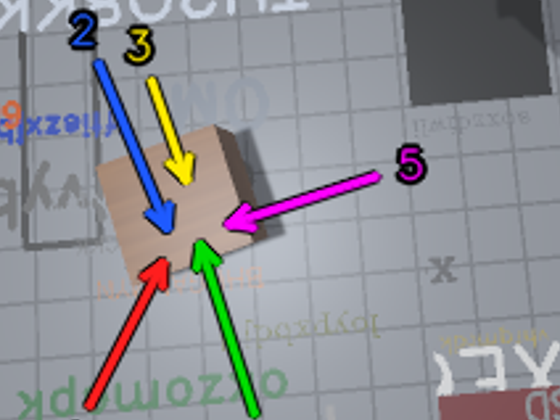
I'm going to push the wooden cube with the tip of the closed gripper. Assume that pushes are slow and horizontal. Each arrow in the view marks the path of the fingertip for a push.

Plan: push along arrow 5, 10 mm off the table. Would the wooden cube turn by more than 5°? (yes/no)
yes
